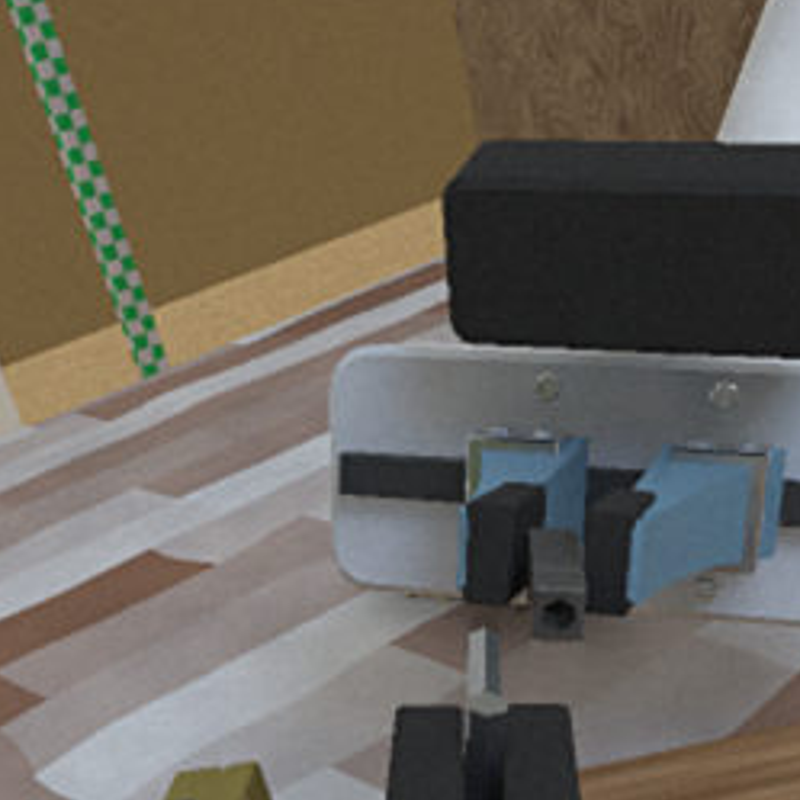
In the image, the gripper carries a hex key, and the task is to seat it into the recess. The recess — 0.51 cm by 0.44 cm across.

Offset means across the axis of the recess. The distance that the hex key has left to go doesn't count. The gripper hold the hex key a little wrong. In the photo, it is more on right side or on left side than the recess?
Left side

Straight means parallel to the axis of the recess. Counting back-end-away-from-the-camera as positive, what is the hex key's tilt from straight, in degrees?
5 degrees
